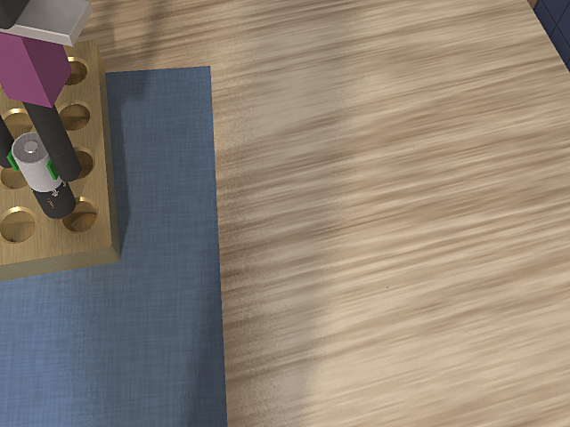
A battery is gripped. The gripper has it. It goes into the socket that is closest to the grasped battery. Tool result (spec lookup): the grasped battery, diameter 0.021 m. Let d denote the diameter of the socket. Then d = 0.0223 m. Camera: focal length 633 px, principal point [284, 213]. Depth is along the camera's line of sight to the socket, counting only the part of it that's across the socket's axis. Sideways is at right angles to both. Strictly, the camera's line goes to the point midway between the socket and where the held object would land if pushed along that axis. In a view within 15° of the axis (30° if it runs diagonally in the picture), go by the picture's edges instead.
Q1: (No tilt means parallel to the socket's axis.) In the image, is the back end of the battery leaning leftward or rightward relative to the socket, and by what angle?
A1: Rightward, 4.2°

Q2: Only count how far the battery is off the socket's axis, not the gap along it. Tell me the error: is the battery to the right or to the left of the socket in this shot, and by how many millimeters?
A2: To the left, 6.4 millimeters

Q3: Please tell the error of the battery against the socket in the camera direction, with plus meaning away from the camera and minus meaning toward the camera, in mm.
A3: +11.3 mm

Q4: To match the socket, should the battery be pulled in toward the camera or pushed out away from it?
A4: Pulled in

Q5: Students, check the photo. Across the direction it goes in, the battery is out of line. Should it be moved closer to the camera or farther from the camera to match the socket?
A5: Closer
